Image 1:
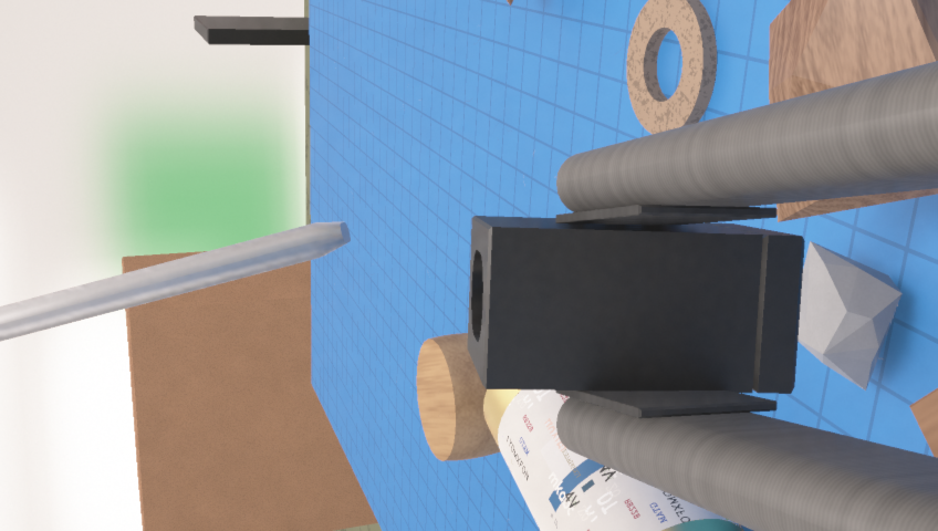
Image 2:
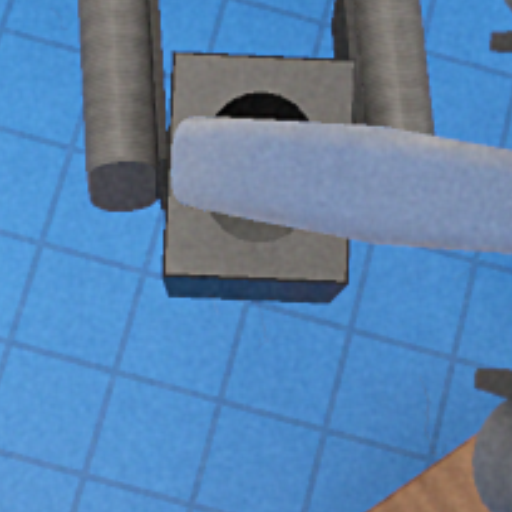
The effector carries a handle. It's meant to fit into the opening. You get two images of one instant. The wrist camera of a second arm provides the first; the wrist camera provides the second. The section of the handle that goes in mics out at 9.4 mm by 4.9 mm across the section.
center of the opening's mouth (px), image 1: (476, 295)
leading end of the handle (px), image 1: (345, 232)
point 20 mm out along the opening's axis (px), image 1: (334, 291)
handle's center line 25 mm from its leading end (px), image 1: (178, 276)
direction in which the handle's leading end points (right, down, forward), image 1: [0.97, -0.25, -0.08]
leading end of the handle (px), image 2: (185, 160)
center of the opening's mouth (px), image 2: (260, 166)
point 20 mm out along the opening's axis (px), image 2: (264, 144)
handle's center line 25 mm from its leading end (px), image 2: (257, 169)
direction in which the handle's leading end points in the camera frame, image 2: [-0.32, -0.02, 0.95]
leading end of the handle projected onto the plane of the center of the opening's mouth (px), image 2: (186, 180)
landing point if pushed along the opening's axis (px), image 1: (477, 236)
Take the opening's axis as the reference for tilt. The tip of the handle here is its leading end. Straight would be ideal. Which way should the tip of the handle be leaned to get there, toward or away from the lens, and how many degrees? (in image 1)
Away from the lens, 10°
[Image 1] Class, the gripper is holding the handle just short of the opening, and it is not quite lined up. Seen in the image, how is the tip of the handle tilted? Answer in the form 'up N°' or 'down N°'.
up 16°
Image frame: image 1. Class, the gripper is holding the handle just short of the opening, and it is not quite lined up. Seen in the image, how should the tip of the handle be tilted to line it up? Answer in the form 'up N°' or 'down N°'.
down 16°
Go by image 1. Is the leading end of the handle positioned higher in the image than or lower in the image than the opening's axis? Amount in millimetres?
8.3 mm higher
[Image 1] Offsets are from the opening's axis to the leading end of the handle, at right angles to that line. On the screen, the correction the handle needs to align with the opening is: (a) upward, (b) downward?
(b) downward
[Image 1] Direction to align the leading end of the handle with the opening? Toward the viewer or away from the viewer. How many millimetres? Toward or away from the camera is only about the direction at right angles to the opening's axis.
1.0 mm toward
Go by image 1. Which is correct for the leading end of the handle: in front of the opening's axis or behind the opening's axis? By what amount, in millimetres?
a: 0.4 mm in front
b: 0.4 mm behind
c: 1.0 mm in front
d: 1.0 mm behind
d
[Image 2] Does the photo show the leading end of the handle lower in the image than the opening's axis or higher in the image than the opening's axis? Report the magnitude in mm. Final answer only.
1.5 mm lower
